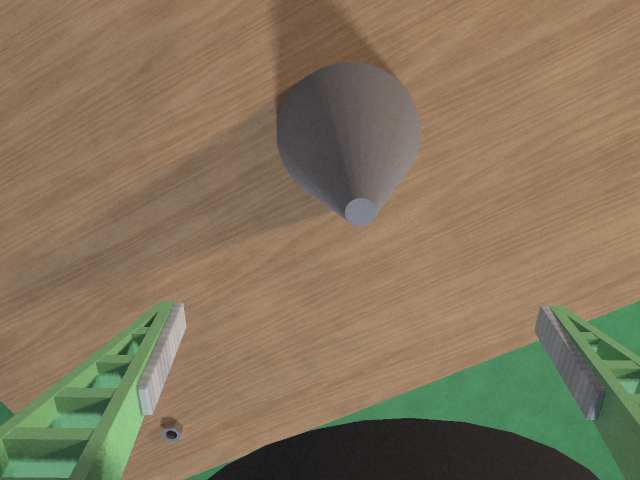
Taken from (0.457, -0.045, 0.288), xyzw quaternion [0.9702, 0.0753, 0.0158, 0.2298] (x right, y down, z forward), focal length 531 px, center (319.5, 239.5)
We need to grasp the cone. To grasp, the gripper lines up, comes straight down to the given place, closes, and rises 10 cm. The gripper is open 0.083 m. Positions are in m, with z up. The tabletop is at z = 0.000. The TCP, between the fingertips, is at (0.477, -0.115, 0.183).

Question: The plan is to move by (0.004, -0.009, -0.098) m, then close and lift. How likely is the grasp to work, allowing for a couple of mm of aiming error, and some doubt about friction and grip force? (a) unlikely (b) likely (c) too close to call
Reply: b
